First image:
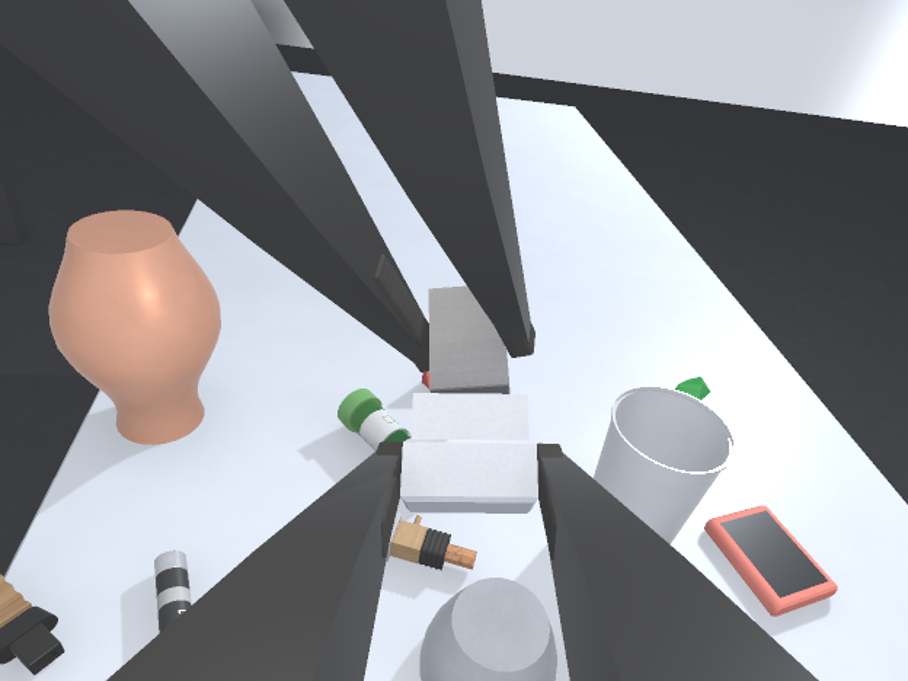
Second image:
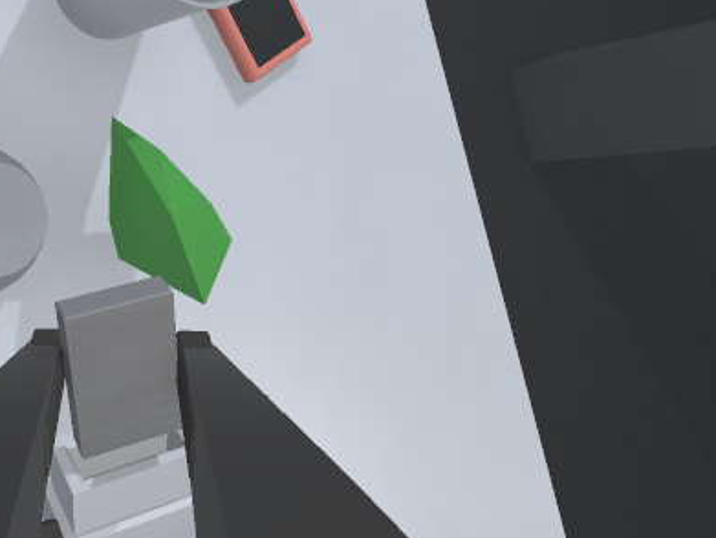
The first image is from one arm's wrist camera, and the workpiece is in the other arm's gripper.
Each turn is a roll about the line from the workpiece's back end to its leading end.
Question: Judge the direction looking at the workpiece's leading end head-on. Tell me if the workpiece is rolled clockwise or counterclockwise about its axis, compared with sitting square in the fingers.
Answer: Clockwise
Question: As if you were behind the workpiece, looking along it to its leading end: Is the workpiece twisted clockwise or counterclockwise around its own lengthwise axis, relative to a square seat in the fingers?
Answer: Counterclockwise
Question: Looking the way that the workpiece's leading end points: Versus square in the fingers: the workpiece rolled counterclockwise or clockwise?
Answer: Counterclockwise
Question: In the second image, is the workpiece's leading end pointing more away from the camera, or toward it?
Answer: Away
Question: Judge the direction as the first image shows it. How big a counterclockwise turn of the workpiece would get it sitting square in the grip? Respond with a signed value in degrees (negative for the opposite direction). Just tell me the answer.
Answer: 20
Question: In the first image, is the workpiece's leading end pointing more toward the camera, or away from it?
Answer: Toward
